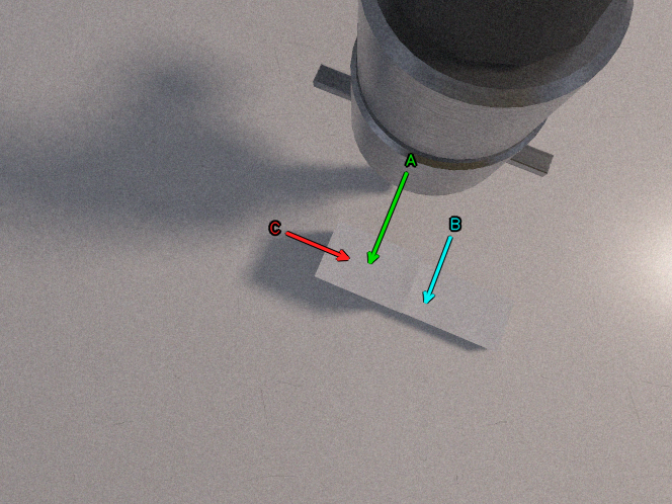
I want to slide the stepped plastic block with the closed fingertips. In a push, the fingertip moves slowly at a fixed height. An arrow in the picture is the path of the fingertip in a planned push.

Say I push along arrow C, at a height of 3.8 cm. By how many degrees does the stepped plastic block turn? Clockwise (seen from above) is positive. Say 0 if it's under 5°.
0
